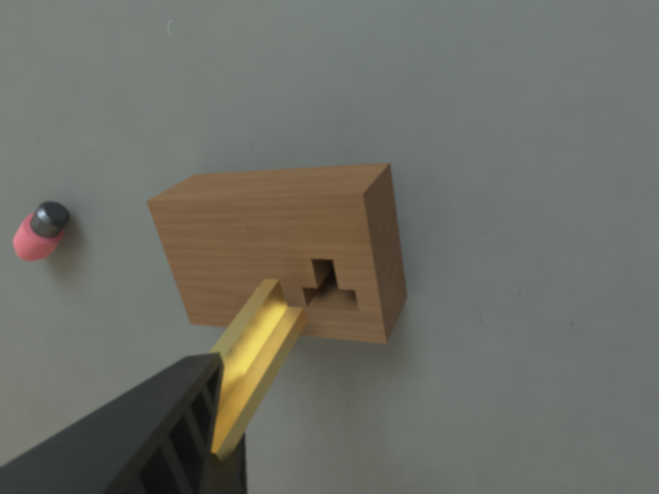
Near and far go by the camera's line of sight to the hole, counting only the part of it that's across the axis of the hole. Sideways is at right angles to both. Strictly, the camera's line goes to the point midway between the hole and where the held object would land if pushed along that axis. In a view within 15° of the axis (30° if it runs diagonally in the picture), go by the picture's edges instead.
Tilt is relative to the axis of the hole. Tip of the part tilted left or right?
Left

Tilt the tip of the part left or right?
Right

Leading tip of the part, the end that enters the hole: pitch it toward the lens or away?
Away

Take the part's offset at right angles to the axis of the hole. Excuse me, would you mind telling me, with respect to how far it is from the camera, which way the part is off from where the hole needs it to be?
Too far from the camera

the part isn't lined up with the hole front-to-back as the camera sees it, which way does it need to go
forward, toward the camera

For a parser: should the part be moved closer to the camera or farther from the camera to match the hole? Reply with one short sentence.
It should be moved closer to the camera.

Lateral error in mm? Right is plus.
-9 mm
